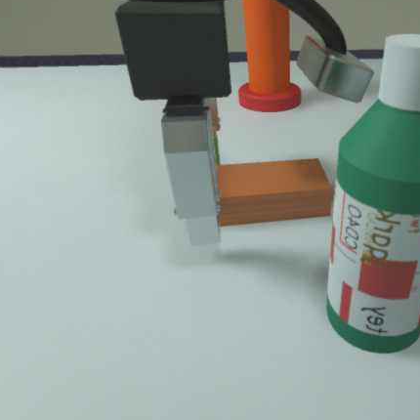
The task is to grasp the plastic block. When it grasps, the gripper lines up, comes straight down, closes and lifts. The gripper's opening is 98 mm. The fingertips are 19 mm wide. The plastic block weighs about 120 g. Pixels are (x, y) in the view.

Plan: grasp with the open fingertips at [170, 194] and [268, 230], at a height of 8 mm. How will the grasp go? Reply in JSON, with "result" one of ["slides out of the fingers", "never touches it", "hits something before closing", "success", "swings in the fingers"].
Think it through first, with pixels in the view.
Way in: clear.
The fingers overlap it by 19 mm from their tips.
They meet a corner or a slope.
That's too steep for friction to hold.
Answer: {"result": "slides out of the fingers"}
